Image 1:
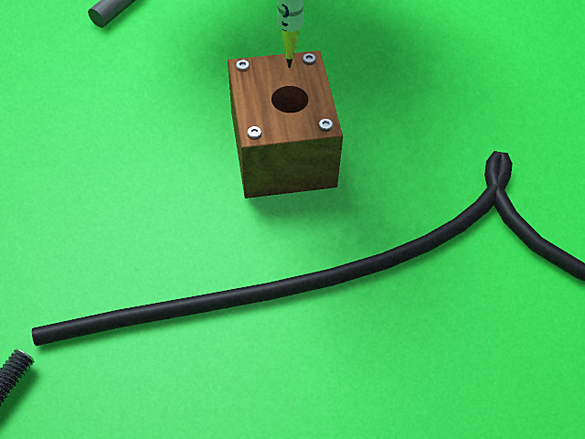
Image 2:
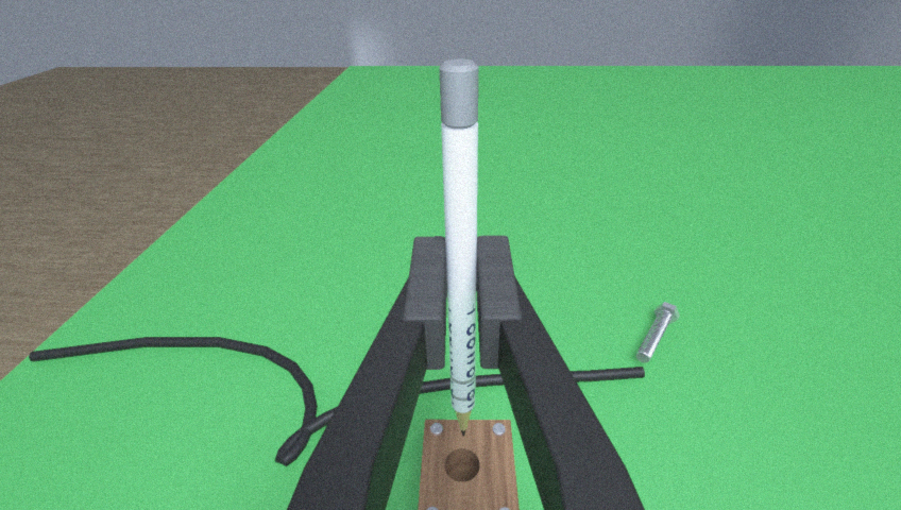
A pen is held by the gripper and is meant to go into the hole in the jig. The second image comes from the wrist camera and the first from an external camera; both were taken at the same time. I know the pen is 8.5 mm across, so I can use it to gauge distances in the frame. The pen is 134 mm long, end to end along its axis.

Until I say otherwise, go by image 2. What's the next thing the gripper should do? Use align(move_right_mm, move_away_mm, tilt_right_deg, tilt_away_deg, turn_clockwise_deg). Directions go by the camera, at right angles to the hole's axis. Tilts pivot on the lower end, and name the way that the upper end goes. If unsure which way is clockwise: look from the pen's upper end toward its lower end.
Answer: align(-0.7, -1.4, 0, 0, 0)
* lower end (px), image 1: (289, 67)
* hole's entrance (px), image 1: (289, 99)
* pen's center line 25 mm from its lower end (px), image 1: (290, 10)
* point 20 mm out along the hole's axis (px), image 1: (290, 59)
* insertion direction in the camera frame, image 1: [-0.02, 0.56, 0.83]
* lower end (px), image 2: (463, 435)
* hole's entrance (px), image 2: (462, 464)
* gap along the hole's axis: 18 mm
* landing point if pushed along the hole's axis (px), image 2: (463, 461)
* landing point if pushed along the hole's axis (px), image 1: (288, 102)
